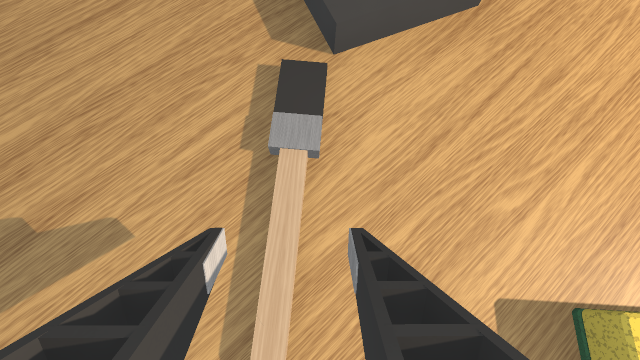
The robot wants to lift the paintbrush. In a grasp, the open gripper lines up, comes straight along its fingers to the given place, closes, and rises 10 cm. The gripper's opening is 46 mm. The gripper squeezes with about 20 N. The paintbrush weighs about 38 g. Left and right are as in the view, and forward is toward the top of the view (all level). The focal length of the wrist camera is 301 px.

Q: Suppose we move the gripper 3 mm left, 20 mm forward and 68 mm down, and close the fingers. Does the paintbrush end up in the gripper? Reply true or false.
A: true

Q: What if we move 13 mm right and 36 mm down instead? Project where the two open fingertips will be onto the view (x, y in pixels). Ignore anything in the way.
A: (273, 251) and (367, 251)

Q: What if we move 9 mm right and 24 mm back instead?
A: (244, 310) and (375, 310)

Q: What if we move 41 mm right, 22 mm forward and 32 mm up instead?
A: (342, 152) and (493, 153)

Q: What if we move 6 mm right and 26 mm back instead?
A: (235, 315) and (366, 315)
